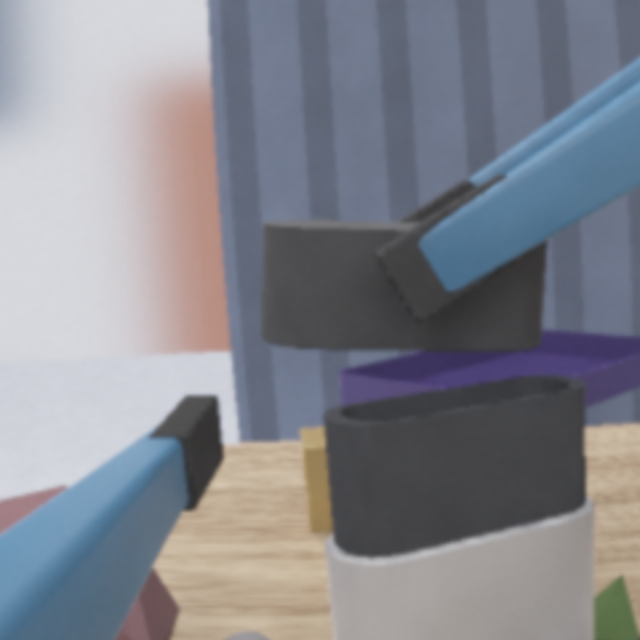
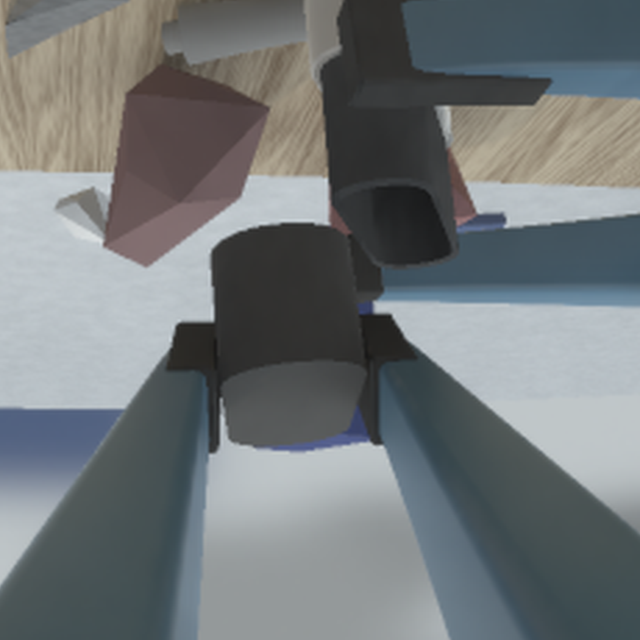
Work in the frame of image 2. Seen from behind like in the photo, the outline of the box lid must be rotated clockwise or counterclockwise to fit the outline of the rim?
counterclockwise
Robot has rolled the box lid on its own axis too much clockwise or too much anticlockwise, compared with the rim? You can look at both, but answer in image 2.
clockwise
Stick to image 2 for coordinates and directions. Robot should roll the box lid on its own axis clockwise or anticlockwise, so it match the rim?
anticlockwise
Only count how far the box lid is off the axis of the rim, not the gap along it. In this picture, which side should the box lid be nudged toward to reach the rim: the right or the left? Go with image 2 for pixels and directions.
It should be nudged toward the right.
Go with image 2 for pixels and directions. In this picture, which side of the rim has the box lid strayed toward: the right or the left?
It has strayed toward the left.
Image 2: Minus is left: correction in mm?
22 mm
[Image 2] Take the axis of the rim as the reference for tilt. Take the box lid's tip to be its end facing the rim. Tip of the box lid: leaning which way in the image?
Left
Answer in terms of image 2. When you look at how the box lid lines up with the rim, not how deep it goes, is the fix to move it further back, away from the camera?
No
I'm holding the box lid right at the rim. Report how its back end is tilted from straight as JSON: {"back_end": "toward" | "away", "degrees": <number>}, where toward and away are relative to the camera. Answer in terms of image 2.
{"back_end": "toward", "degrees": 5}
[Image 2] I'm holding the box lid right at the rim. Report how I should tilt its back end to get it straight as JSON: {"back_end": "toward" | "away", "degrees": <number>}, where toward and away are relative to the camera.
{"back_end": "away", "degrees": 5}
